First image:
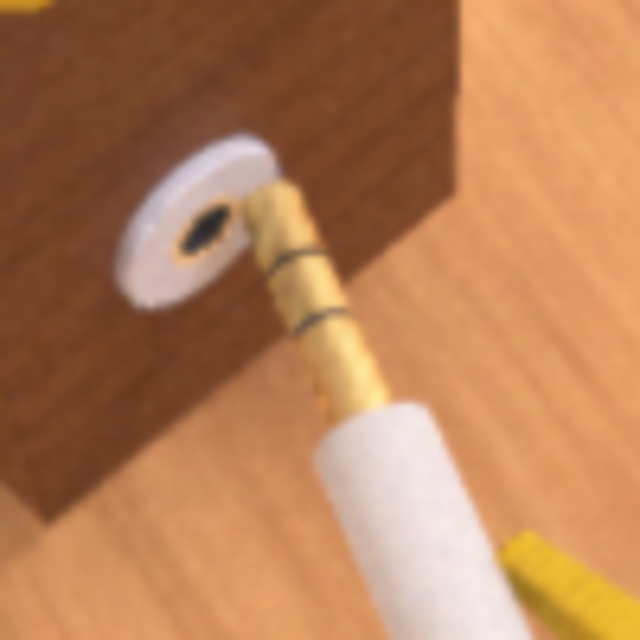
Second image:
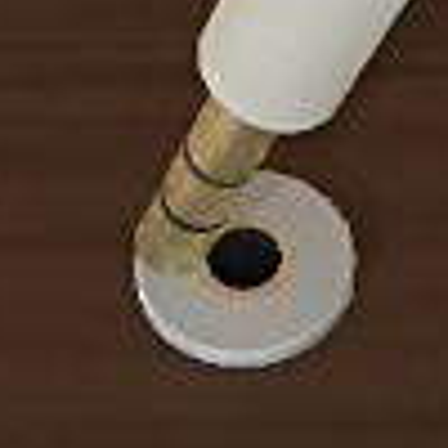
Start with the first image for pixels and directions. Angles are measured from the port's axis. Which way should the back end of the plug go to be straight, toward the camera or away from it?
Away from the camera, by 9°.
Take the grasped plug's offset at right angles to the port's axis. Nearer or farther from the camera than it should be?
farther
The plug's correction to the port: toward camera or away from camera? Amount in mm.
Toward camera, 2.6 mm.
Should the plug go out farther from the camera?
No
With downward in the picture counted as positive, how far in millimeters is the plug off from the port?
-6.6 mm
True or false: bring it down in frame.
True
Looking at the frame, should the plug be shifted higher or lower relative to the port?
Lower
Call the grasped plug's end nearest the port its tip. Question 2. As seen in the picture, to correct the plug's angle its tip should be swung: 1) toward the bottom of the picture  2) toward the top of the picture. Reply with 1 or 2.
1
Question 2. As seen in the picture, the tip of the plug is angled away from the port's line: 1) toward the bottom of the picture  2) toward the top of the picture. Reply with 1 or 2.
2
